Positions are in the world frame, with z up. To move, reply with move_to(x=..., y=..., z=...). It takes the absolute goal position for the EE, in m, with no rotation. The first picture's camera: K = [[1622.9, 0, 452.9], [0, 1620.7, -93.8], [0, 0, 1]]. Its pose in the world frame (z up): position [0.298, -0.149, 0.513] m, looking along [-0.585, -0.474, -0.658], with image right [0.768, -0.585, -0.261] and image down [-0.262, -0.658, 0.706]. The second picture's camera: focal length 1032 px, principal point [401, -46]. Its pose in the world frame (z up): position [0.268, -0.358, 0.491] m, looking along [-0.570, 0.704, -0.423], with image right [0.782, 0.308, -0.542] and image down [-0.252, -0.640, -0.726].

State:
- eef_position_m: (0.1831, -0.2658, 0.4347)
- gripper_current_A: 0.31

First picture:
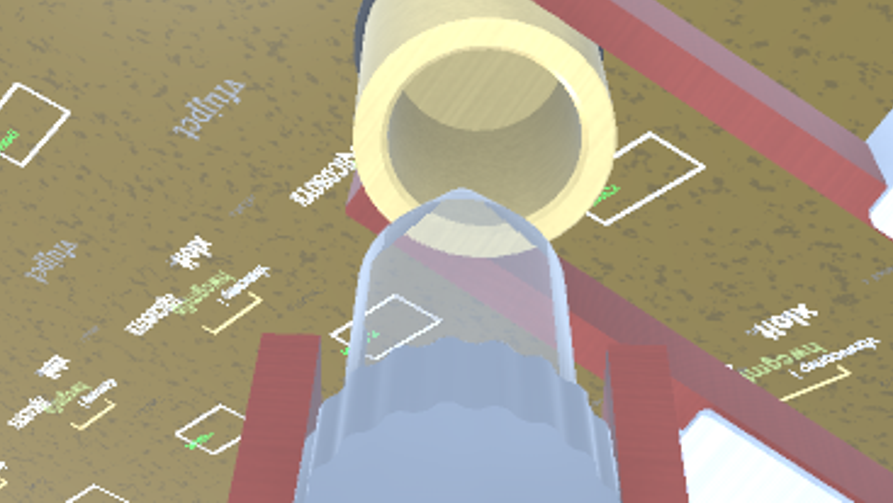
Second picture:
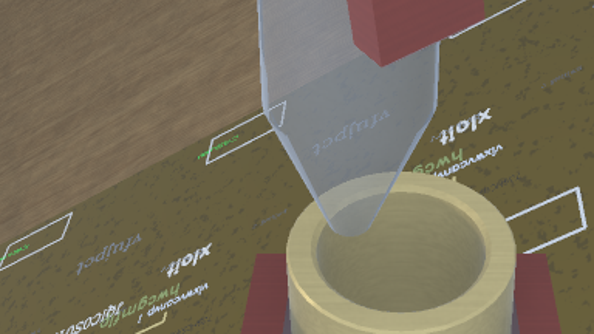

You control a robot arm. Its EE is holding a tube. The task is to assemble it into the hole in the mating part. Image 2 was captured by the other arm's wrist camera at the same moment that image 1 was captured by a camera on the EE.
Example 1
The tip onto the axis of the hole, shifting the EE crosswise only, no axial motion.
move_to(x=0.1885, y=-0.2621, z=0.4305)
